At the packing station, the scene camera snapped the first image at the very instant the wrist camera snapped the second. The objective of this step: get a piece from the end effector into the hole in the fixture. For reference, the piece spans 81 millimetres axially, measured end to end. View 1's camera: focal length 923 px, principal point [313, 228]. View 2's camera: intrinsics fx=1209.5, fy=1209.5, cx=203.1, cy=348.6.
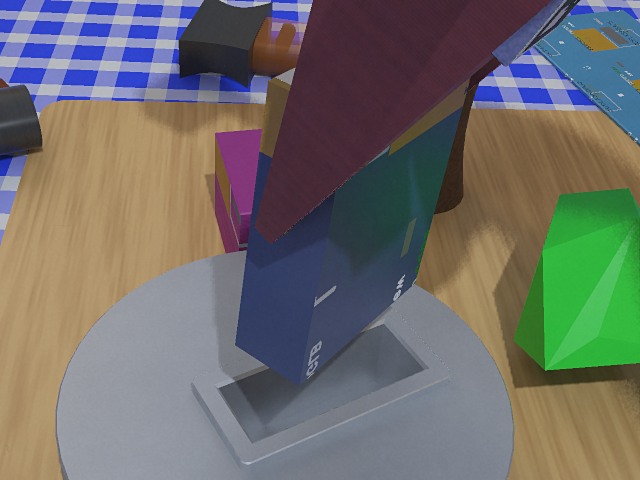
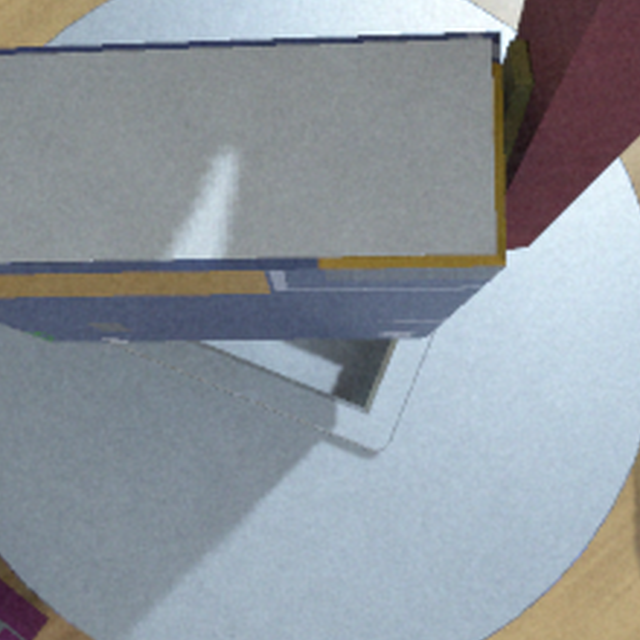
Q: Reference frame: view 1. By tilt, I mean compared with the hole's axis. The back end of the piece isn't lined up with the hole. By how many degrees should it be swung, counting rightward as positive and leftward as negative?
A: -4°
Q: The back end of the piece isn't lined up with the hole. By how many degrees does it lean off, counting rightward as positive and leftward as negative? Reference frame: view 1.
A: +4°
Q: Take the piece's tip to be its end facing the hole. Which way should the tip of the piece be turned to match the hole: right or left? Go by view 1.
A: Right
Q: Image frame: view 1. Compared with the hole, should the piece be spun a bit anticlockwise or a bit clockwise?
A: clockwise
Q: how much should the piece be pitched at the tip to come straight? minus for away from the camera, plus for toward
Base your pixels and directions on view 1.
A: -3°
